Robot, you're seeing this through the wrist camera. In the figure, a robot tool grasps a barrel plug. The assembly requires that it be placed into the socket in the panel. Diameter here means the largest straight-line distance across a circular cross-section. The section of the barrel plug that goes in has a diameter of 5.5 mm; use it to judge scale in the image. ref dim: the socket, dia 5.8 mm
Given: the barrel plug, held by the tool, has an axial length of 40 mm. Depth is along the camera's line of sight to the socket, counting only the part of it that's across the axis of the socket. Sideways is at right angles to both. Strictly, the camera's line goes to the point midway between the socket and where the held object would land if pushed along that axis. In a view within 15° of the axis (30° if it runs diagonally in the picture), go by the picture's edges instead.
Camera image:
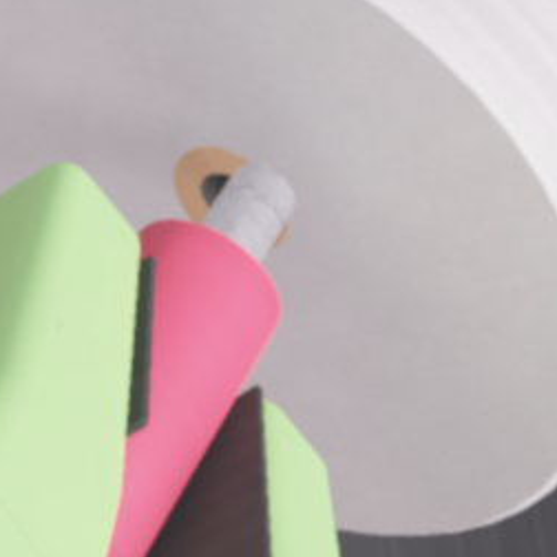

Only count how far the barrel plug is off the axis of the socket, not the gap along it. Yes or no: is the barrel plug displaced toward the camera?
Yes
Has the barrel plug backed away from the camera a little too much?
No
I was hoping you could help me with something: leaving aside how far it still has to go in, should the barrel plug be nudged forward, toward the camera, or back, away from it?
back
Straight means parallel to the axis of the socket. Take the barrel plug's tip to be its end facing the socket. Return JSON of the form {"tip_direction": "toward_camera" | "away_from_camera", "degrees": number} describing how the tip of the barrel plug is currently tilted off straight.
{"tip_direction": "toward_camera", "degrees": 2}
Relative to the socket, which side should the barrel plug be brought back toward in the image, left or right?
Left
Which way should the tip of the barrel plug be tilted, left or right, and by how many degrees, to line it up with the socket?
Right, 4 degrees
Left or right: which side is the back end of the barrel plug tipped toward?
Right
